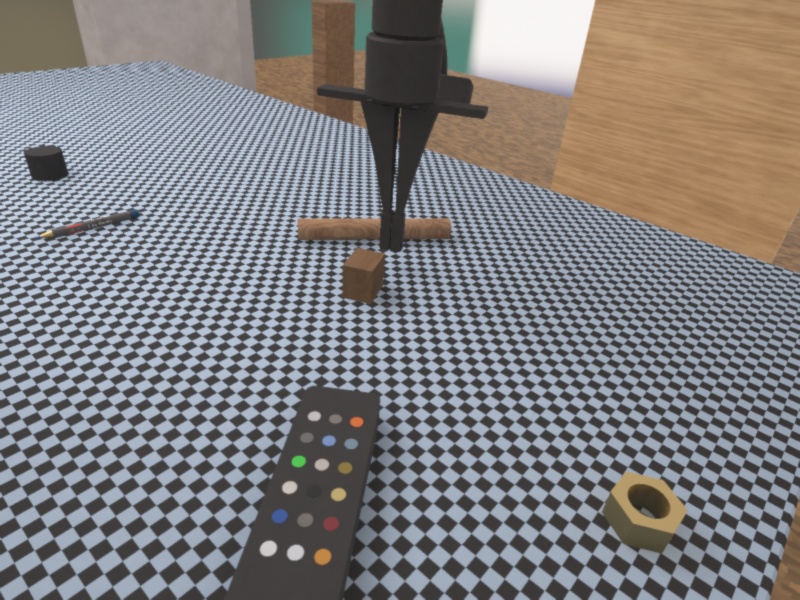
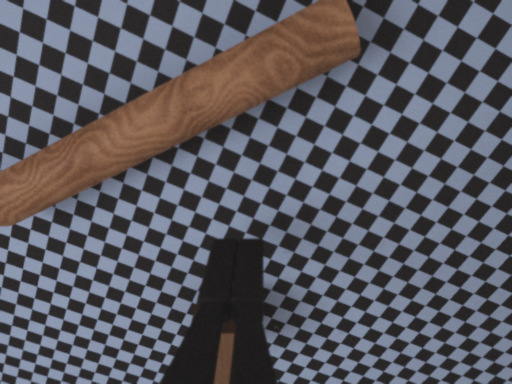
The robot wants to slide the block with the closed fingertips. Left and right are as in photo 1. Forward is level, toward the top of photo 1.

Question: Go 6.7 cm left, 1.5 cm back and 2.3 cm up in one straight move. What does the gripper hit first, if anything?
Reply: Nothing
